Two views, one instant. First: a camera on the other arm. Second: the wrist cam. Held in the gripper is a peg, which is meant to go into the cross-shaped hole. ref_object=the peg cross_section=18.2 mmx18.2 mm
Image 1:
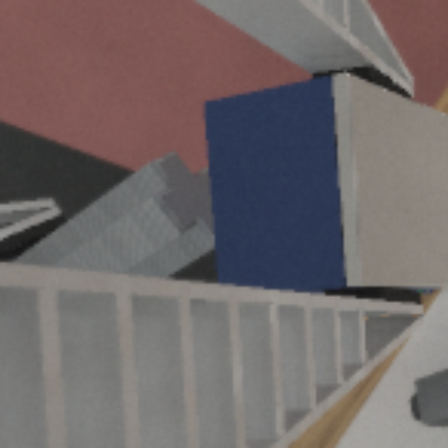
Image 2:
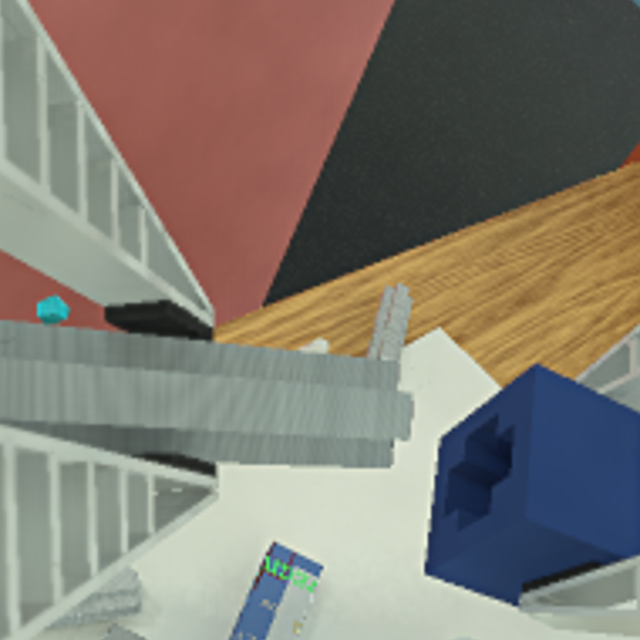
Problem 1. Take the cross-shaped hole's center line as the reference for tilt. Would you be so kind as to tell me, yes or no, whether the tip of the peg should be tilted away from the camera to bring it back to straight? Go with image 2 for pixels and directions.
No
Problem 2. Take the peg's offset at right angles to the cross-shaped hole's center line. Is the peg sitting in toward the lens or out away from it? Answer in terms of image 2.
out
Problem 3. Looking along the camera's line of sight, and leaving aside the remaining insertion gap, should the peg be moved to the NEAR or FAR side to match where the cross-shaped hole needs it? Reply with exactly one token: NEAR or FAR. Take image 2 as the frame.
NEAR
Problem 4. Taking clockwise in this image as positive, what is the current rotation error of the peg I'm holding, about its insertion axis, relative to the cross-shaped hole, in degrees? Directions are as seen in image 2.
+28°
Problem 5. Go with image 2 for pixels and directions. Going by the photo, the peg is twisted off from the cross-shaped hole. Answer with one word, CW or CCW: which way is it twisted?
CW
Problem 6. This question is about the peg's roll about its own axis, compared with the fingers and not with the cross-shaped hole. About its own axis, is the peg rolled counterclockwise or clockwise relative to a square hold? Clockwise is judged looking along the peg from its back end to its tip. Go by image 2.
Clockwise
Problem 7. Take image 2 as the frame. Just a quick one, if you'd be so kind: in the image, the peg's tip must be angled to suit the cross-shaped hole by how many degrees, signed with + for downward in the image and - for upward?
+16°
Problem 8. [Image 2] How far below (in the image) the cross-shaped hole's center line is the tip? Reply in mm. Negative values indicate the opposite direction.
-3.2
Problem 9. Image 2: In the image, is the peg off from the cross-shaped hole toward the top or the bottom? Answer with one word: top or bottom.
top
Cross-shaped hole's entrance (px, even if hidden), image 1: (278, 209)
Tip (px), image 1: (197, 197)
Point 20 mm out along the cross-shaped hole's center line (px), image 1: (196, 219)
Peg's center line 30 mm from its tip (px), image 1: (99, 262)
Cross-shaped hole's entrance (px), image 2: (477, 473)
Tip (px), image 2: (386, 415)
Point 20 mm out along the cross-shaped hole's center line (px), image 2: (382, 433)
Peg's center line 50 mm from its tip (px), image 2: (98, 395)
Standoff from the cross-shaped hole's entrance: 19.6 mm
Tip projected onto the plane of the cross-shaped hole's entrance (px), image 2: (477, 454)
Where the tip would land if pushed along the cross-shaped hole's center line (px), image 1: (278, 185)
